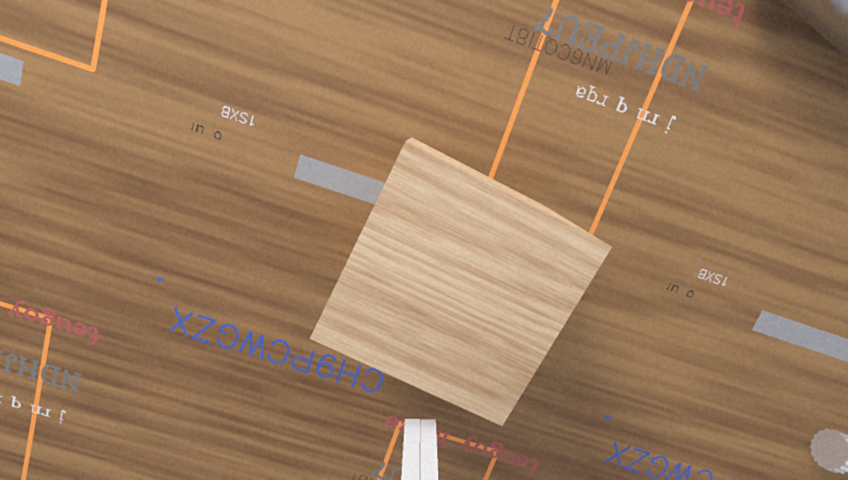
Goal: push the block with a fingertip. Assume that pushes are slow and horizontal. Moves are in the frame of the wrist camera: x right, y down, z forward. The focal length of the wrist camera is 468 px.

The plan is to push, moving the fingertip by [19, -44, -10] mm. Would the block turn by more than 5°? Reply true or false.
true

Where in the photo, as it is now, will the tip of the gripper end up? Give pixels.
[496, 290]

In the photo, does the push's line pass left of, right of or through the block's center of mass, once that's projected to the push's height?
Right of it

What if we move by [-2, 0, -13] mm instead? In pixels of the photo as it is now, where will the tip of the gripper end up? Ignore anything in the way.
[411, 477]

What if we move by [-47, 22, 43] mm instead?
[290, 458]
